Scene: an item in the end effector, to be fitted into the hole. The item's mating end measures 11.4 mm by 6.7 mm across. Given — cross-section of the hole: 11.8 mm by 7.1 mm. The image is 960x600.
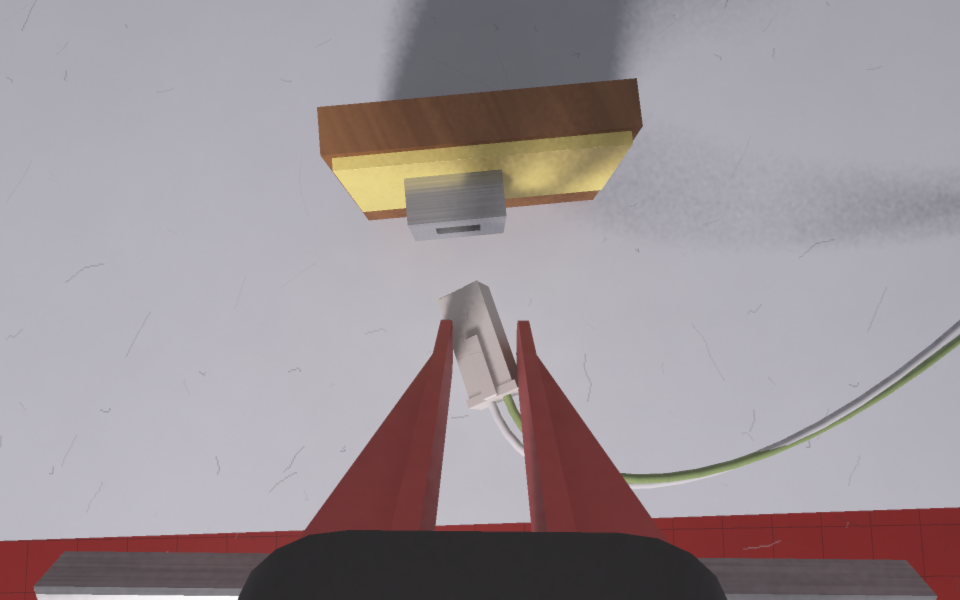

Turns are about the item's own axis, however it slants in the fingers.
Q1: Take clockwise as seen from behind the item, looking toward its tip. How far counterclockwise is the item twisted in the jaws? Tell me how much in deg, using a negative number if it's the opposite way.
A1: +26.1
